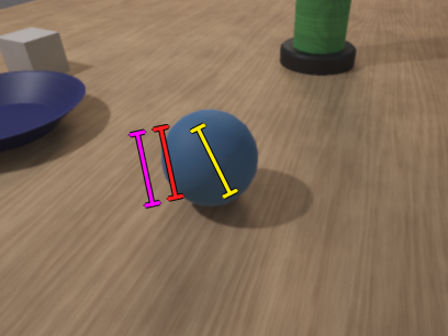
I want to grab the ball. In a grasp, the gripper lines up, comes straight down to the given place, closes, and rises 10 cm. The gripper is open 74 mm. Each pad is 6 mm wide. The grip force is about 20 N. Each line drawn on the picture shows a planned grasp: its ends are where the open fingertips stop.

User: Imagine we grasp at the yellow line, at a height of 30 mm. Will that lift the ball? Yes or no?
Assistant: Yes
